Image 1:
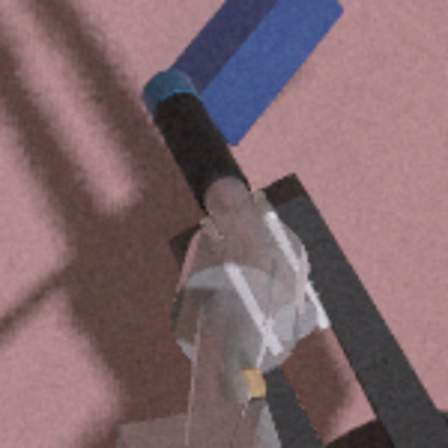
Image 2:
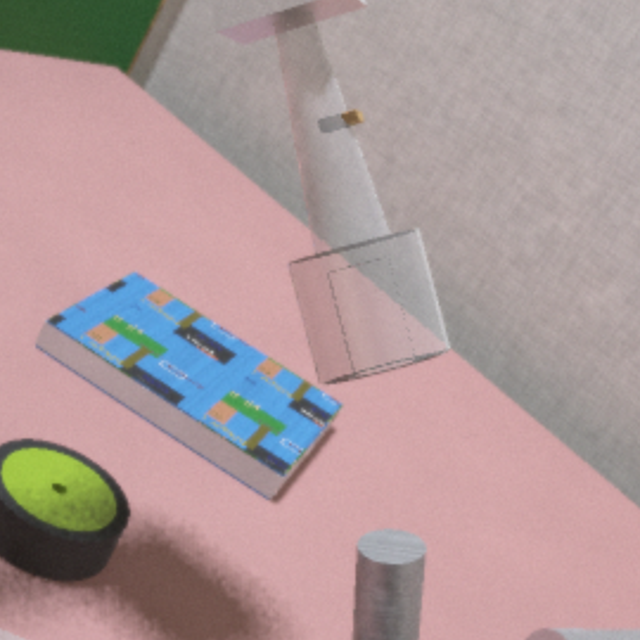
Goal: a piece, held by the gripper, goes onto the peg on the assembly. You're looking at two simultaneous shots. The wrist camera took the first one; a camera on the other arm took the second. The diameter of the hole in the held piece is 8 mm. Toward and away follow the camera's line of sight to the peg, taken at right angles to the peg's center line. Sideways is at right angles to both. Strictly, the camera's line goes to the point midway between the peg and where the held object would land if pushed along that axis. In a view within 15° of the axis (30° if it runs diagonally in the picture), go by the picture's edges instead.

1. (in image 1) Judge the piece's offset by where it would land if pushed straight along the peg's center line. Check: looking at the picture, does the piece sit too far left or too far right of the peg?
Too far left
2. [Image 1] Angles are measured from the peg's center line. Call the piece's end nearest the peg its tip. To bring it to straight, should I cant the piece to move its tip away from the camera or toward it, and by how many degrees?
Tip toward the camera, 18.3°
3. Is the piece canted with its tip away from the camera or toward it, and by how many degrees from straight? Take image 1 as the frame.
Tip away from the camera, 18.3°
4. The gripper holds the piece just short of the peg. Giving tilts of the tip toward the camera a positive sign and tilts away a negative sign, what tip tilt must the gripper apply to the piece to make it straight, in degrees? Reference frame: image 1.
+18.3°
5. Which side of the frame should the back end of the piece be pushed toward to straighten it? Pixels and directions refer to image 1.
Right
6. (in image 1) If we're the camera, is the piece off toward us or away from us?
toward us
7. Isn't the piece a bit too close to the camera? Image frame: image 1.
Yes
